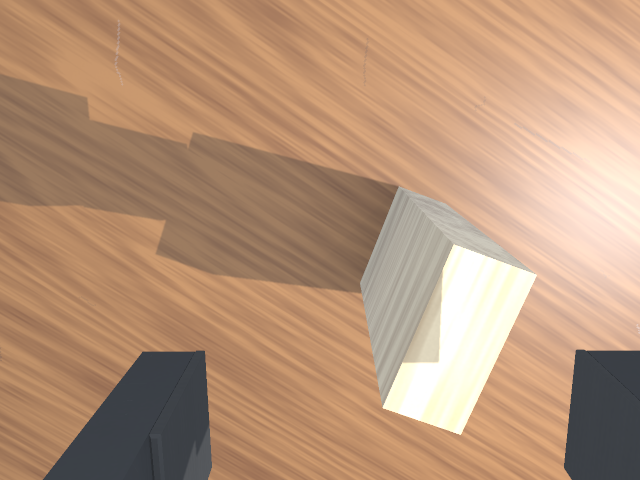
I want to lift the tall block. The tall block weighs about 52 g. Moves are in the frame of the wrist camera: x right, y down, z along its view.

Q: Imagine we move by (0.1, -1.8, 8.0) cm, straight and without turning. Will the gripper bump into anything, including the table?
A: Yes.

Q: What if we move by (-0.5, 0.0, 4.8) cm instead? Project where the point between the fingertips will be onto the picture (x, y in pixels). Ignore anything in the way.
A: (345, 353)

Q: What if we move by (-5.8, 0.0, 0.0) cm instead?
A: (58, 410)

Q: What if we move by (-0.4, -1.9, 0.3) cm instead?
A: (362, 300)

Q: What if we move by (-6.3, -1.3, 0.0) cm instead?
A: (30, 333)

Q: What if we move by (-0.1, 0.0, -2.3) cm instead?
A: (405, 462)
